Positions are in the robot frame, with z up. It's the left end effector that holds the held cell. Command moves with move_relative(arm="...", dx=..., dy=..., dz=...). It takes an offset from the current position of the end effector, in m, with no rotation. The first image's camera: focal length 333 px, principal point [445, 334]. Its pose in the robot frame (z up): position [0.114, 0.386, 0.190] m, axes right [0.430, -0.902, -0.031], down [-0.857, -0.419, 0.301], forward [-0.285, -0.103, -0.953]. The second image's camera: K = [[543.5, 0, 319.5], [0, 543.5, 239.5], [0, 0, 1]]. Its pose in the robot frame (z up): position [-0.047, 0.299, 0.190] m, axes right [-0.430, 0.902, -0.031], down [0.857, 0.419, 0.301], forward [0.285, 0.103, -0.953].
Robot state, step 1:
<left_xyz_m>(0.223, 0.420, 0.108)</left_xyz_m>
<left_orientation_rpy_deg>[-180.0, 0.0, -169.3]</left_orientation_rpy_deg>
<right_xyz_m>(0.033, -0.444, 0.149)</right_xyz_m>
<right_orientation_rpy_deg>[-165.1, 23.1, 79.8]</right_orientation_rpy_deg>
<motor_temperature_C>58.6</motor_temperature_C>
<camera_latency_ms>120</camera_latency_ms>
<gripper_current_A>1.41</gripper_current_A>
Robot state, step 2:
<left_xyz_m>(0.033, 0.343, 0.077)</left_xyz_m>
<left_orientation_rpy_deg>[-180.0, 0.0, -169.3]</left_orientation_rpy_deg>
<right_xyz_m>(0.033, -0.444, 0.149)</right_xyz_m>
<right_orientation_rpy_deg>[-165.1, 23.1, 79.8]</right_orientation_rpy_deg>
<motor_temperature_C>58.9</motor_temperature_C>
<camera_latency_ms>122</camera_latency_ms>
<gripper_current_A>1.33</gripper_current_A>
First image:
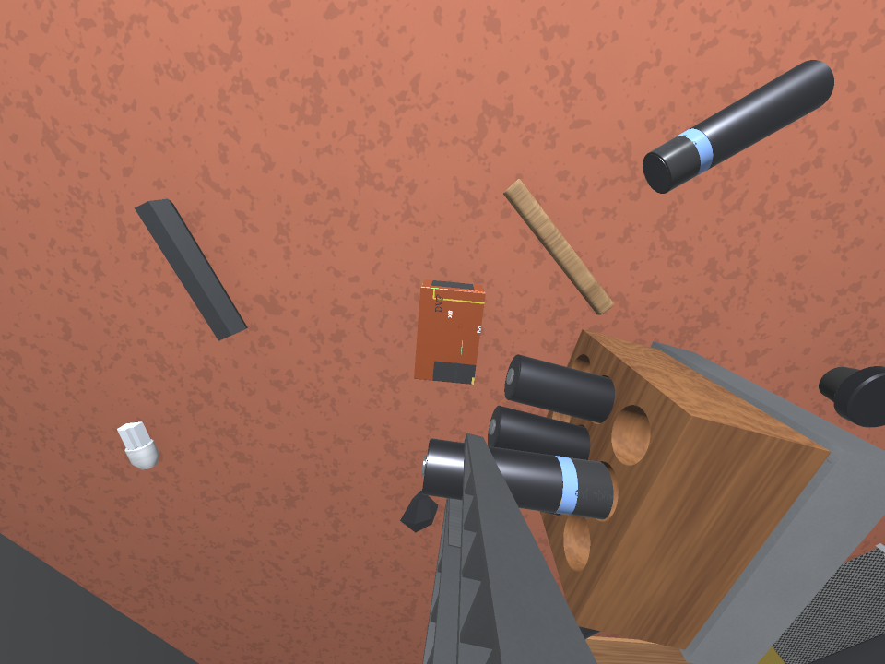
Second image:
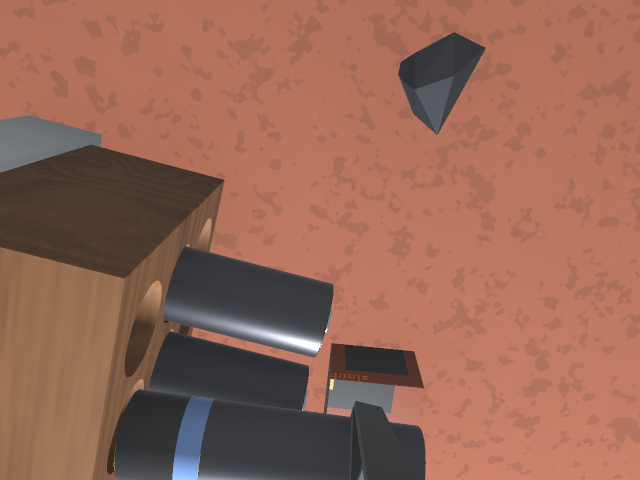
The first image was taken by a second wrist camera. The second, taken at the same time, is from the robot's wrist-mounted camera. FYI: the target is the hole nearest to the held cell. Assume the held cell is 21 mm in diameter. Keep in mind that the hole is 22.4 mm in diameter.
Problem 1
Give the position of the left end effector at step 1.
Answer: (0.223, 0.420, 0.108)
